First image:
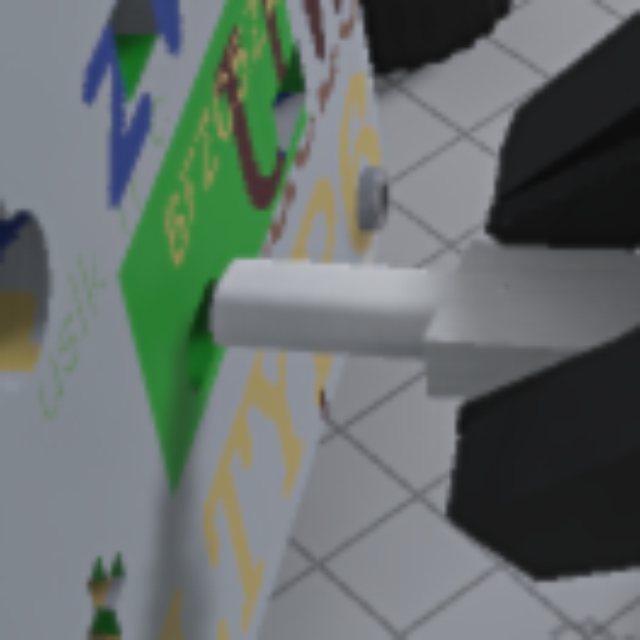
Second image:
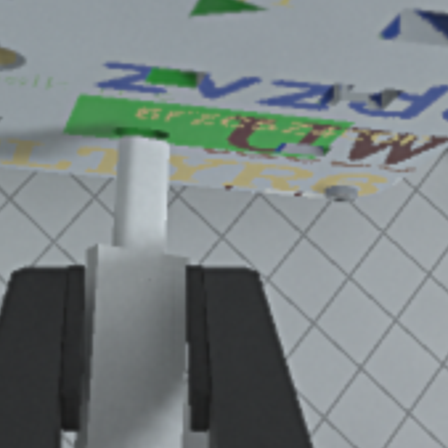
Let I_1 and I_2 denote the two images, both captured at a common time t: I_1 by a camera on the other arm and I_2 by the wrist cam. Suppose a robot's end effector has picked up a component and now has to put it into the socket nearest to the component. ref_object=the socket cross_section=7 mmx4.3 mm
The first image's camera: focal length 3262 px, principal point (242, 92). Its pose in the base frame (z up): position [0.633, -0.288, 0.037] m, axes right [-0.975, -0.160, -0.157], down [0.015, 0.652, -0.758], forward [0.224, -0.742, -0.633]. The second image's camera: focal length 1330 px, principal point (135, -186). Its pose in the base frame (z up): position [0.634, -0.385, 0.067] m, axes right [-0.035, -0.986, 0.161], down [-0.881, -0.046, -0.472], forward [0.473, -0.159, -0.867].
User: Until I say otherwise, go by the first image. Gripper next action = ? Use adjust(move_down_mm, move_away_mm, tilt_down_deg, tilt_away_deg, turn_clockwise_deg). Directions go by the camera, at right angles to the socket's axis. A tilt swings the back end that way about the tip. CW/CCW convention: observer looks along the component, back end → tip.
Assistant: adjust(1.9, 1.8, 0, 0, -16)

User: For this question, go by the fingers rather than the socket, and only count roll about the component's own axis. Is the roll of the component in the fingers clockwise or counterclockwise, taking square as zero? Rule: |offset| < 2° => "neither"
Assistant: Clockwise

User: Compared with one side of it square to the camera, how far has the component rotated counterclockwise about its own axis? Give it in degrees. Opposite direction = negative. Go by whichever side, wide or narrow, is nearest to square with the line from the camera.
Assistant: 30
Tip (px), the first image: (226, 301)
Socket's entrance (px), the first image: (204, 335)
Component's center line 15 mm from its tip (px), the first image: (497, 319)
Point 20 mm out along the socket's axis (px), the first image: (563, 360)
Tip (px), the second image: (144, 142)
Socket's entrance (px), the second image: (140, 133)
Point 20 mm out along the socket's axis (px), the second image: (131, 312)
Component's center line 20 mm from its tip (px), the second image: (134, 325)
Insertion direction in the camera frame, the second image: [0.06, -0.87, 0.49]
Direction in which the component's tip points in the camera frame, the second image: [0.06, -0.87, 0.49]
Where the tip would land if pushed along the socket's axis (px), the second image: (144, 127)
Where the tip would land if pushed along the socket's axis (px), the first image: (197, 299)

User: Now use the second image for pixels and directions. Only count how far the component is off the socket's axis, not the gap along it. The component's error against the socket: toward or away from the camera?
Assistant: Toward

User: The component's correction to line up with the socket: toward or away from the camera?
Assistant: Away
